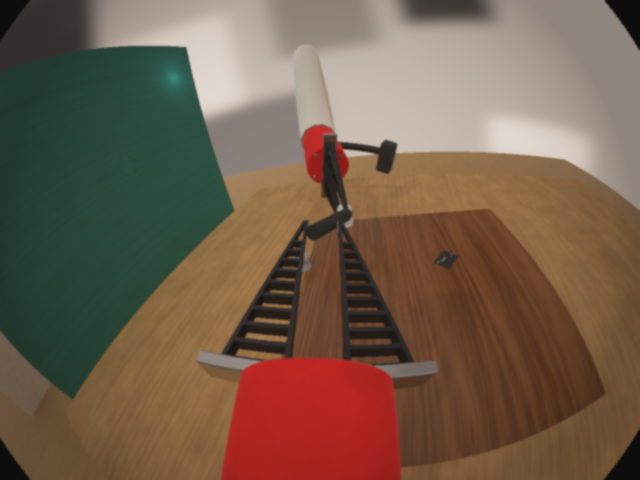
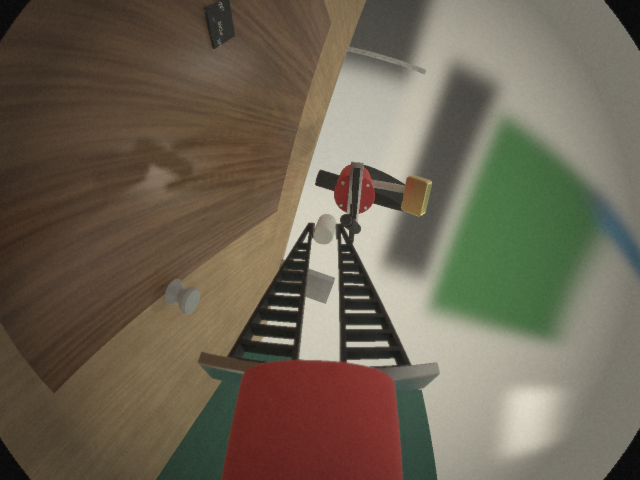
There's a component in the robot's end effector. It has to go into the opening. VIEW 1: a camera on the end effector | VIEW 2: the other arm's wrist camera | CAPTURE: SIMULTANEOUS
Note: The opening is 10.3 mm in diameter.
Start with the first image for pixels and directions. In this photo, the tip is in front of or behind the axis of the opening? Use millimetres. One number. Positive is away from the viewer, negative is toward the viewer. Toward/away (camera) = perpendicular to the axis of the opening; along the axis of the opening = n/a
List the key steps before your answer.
The first image: tip at (348, 213), opening at (345, 221)
The second image: tip at (345, 219), opening at (327, 222)
Let g be the gap along the axis, d the offset away from the first image's camera, and s the offset to the right in the first image
s ≈ 3.0 mm
In the first image it looks -6.6 mm out along the axis: 0.53 g + 0.85 d - 0.01 s = -6.6
In the second image it looks 13.6 mm across the axis (right is positive): -1.0 d - 0.03 s = 13.6
Solving: g = 9.6 mm, d = -13.7 mm
Answer: -13.7
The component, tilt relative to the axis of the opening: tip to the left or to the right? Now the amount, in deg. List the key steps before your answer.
Tip at (348, 213)
50 mm back along its center line: (318, 229)
If it were straight, that would be at (352, 248)
The difference has a component of 32.0 px to the left
At about 1.4 px/mm, that's 32.0 / 1.4 = 22.9 mm
Its tail end leans asin(22.9 / 50) = 27° that way, so its tip points to the right
Answer: 27 deg right
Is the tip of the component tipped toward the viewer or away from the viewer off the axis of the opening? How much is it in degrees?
19 deg away
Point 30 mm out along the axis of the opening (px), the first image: (347, 240)
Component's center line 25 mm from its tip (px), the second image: (350, 224)
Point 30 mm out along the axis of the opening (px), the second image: (331, 209)
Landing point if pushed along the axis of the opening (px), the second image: (344, 224)
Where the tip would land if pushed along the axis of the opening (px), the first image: (347, 208)
